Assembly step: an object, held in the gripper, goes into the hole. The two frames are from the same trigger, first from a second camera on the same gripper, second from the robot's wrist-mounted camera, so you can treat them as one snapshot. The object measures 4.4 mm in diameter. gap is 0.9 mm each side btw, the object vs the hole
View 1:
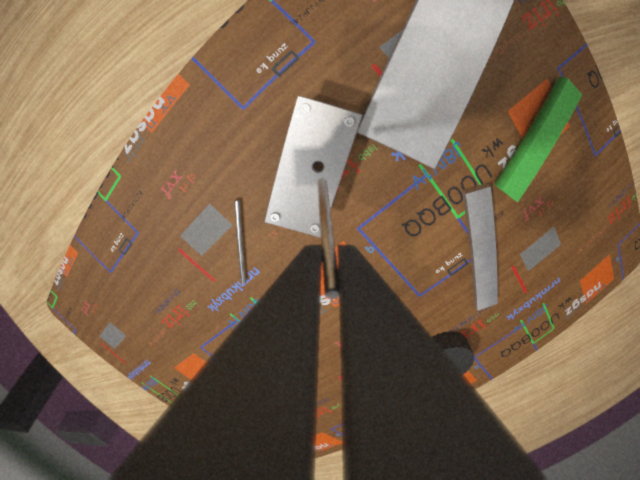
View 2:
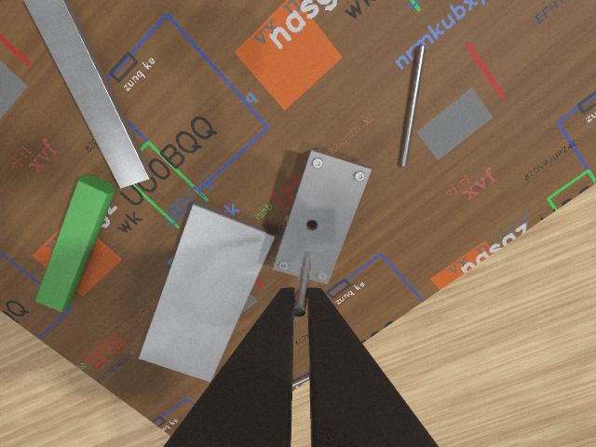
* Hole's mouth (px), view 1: (318, 166)
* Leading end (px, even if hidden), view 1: (322, 182)
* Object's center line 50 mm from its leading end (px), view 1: (328, 254)
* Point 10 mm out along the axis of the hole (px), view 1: (317, 171)
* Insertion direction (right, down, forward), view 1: [0.02, -0.44, 0.90]
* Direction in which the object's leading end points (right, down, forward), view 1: [-0.04, -0.59, 0.81]
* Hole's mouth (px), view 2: (311, 225)
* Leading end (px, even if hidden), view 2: (307, 255)
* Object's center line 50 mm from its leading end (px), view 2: (301, 292)
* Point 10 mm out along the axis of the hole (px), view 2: (312, 232)
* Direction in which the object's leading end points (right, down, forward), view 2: [0.06, -0.22, 0.97]
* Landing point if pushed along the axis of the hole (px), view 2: (306, 228)
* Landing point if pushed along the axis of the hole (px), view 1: (323, 163)
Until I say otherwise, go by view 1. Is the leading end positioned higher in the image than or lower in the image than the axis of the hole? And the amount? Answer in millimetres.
Higher, 2.0 mm
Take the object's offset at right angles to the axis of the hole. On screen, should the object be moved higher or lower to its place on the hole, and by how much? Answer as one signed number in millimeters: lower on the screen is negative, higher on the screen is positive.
-2.0 mm
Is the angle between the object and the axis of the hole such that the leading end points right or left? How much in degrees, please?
Left, 4°
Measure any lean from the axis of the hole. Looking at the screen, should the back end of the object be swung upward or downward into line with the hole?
upward
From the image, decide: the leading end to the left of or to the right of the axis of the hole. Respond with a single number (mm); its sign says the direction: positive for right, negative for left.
2.8
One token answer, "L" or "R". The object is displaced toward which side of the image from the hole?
R
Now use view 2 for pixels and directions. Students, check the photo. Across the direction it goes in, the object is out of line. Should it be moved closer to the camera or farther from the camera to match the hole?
Closer
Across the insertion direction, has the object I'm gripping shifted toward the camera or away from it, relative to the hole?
It has shifted away from the camera.
